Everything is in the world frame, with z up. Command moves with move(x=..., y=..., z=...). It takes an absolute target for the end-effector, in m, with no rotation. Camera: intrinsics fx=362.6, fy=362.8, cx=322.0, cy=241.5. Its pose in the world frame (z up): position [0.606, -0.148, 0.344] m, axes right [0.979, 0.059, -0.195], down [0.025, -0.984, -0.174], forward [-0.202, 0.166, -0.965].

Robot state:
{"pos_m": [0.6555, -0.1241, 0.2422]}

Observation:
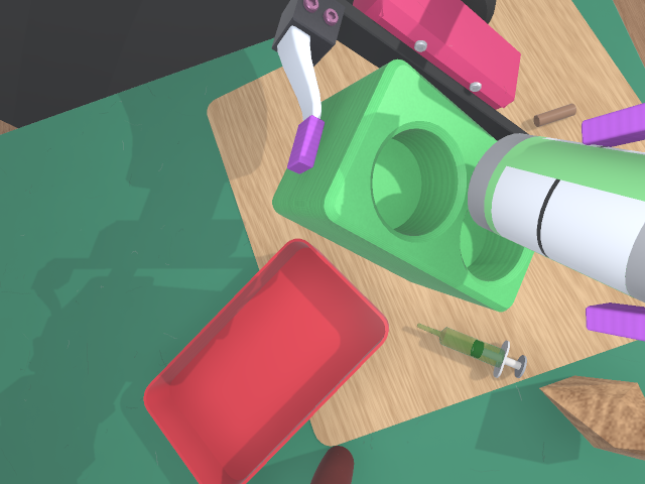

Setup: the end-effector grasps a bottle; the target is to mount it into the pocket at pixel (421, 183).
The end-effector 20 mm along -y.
move(x=0.6555, y=-0.1441, z=0.2422)

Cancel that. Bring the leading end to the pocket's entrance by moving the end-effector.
move(x=0.6303, y=-0.1261, z=0.2477)
